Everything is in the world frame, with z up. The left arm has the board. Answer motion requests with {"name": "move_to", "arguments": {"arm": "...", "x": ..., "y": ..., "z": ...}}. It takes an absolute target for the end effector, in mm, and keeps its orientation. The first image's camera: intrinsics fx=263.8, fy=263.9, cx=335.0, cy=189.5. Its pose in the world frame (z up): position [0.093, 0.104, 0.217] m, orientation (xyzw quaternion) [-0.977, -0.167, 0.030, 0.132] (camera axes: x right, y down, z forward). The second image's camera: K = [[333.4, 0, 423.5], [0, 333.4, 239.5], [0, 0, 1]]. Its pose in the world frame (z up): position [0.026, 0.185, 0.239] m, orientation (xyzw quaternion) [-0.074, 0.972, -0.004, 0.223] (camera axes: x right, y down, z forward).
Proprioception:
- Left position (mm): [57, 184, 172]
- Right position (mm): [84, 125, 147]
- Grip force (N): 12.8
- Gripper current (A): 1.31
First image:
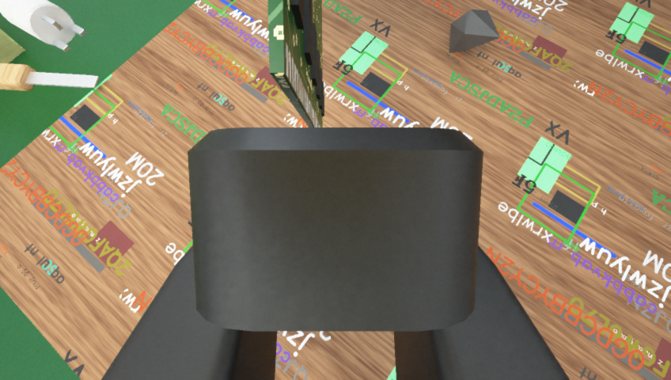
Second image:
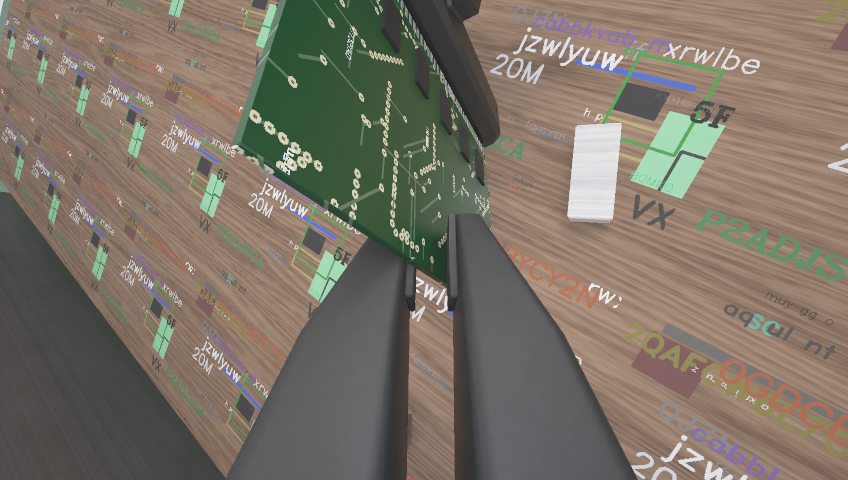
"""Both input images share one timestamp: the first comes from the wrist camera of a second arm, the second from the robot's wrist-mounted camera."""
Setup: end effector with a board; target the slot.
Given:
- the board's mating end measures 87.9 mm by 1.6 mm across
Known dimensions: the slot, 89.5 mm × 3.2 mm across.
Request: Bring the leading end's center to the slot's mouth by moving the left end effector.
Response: {"name": "move_to", "arguments": {"arm": "left", "x": 60, "y": 179, "z": 168}}
